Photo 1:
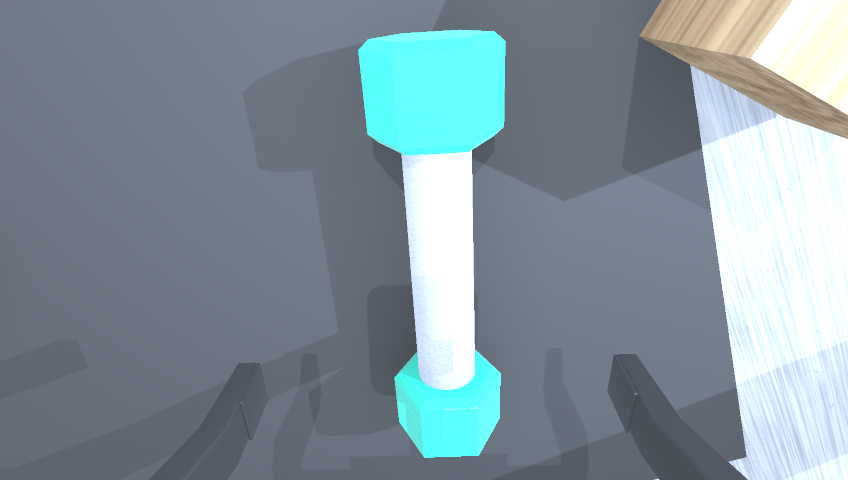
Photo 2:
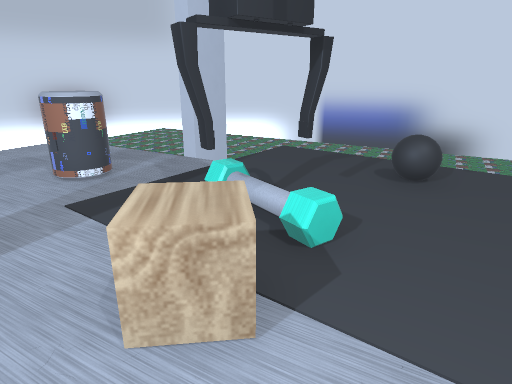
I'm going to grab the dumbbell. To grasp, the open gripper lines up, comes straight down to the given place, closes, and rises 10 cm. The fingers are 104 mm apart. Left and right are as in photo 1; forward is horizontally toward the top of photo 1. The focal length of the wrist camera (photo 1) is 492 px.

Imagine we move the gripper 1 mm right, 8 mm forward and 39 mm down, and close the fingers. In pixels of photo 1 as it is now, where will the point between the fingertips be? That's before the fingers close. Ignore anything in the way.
(437, 285)

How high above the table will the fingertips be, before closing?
30 mm

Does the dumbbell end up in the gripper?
No.
